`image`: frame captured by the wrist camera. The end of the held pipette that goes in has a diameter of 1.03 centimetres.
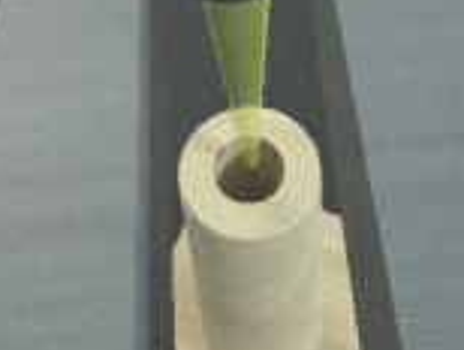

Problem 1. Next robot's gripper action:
It's lined up and straight, so guide it straight in.
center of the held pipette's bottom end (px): (250, 162)
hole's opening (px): (248, 169)
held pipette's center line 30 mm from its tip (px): (240, 46)
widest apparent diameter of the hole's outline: 72 px
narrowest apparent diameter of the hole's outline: 67 px
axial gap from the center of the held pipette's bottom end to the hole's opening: 2 mm
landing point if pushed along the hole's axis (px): (251, 168)
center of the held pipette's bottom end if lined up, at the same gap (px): (248, 162)
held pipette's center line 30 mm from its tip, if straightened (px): (240, 45)
